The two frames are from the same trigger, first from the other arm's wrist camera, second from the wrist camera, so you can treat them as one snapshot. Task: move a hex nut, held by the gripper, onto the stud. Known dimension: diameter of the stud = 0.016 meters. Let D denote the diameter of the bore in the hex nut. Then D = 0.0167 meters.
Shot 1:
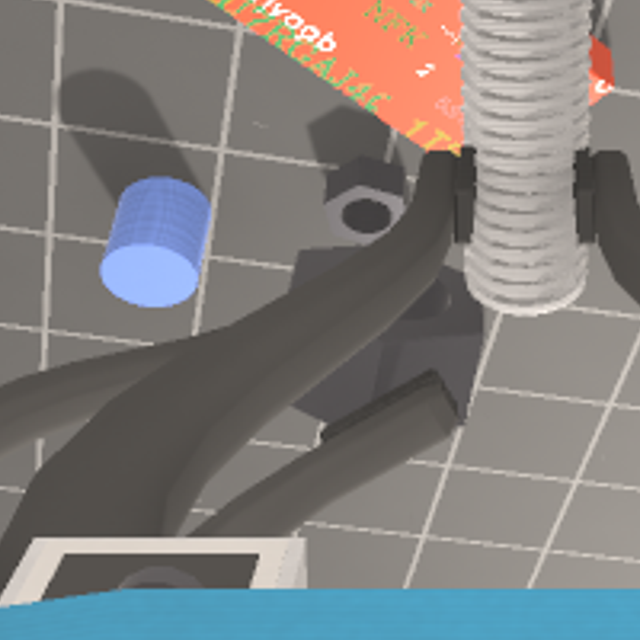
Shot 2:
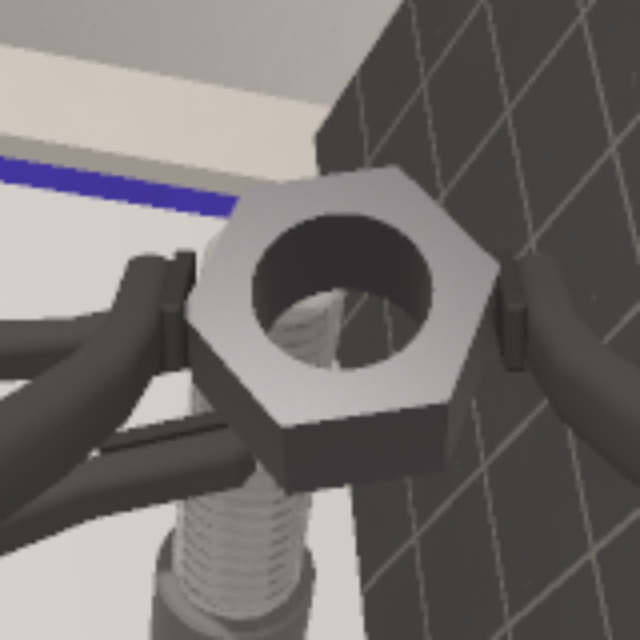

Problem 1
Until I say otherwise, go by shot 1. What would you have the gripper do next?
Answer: Swing the hex nut's tail end 12° right and 9° away from the camera, pivoting on its leading end. Shift the hex nut 17.8 mm right and 4.6 mm towards the camera. Then push it straight on.
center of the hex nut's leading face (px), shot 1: (389, 288)
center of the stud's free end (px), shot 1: (525, 280)
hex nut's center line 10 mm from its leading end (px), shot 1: (375, 356)
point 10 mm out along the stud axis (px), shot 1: (525, 344)
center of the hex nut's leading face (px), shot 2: (344, 363)
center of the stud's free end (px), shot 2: (275, 263)
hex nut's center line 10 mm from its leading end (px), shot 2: (342, 309)
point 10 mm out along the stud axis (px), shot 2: (284, 193)
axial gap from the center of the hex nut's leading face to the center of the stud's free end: 3.9 mm
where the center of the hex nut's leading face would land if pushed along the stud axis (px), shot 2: (340, 391)
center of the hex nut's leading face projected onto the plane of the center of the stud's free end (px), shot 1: (387, 264)
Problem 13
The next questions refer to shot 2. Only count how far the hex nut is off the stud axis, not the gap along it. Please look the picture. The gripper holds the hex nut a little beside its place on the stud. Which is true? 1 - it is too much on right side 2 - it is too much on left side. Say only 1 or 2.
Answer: 1
